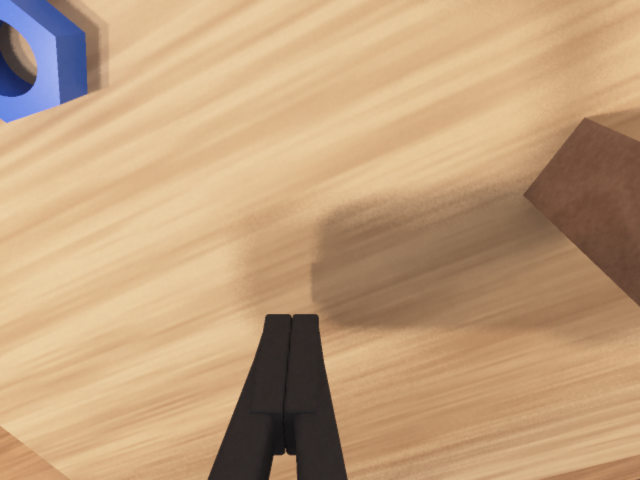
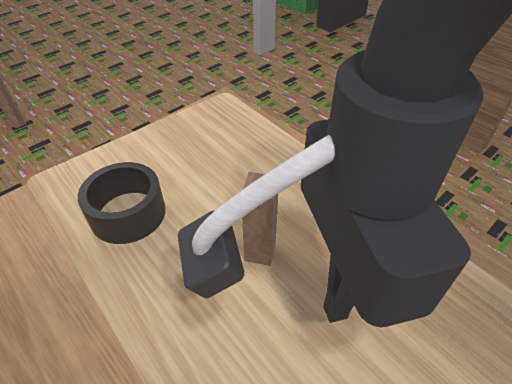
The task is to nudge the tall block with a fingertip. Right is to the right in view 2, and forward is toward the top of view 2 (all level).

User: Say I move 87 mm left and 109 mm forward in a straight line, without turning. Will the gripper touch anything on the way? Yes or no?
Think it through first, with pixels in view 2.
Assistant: Path of the gripper's tip: (335, 312) to (247, 224)
Height above the table: 30 mm to 30 mm
After 76 mm, a finger hits the tall block at (273, 197).
Answer: Yes
